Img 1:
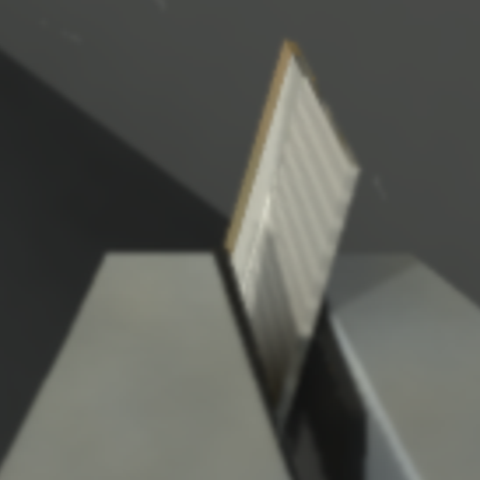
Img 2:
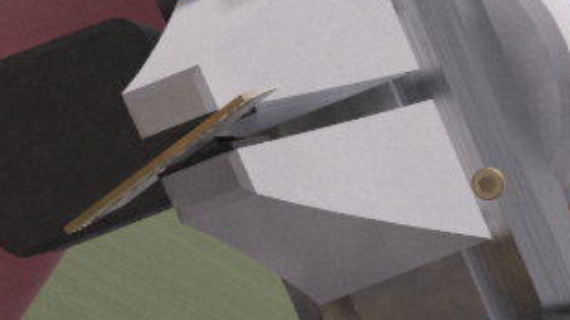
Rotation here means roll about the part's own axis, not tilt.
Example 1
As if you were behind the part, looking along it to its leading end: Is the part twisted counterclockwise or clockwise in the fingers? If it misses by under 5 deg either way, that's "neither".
Clockwise

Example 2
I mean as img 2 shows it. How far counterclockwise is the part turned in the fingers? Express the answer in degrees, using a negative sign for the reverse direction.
15.6

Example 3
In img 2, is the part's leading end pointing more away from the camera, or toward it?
Toward

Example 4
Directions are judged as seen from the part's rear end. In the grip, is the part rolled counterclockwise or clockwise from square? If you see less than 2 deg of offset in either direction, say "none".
Clockwise

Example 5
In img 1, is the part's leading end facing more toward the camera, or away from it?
Away

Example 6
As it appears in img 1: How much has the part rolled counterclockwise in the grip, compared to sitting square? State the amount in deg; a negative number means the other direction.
-15.6
